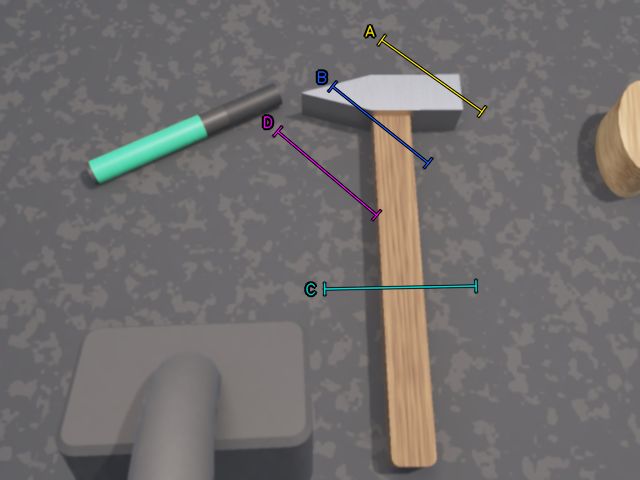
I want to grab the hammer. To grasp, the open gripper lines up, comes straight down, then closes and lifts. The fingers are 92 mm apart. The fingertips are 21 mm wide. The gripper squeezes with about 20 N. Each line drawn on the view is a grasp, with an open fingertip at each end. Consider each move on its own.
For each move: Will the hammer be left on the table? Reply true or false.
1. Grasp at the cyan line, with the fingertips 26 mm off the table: true
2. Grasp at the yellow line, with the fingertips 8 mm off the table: true
